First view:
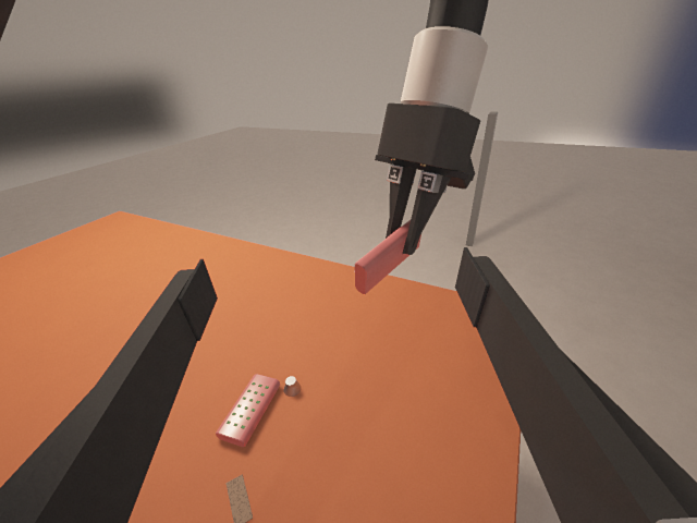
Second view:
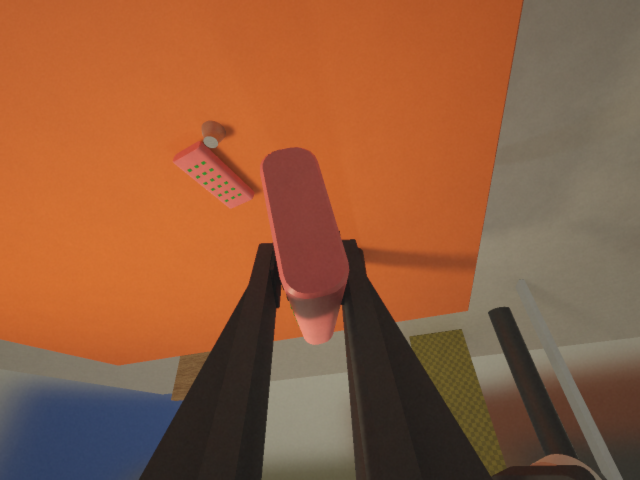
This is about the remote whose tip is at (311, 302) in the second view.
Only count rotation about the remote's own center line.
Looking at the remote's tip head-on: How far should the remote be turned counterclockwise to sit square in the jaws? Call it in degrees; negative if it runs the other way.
10.8
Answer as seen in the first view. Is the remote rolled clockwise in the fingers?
Yes
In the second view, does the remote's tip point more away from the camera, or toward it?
Away
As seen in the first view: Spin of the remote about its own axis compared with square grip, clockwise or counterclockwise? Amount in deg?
10.8 deg clockwise
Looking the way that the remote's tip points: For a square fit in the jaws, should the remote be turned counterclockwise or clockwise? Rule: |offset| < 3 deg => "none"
Clockwise
